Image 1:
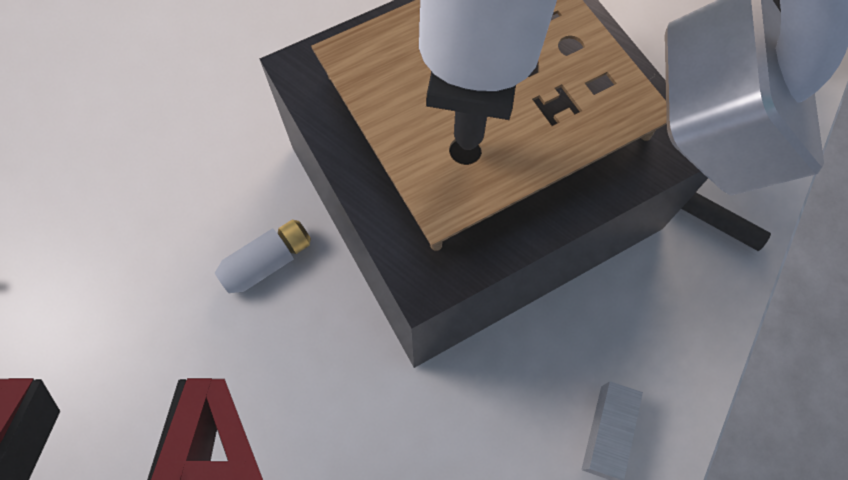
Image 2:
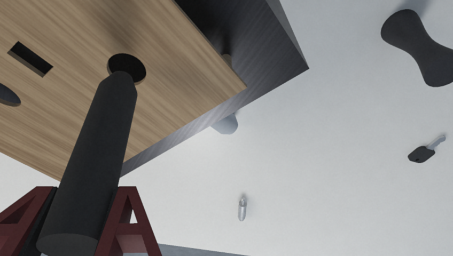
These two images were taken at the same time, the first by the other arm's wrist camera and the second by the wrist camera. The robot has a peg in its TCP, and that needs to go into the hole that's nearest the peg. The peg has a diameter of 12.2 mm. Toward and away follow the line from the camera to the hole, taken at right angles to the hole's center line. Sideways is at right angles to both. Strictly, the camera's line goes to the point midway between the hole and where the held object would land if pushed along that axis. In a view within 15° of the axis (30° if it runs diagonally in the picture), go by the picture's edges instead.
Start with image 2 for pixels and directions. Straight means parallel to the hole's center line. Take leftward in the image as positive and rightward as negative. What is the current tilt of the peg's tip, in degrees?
3.5°
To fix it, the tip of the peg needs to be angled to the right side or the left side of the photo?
It needs to be angled to the right side.
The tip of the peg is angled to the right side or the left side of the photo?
It is angled to the left side.
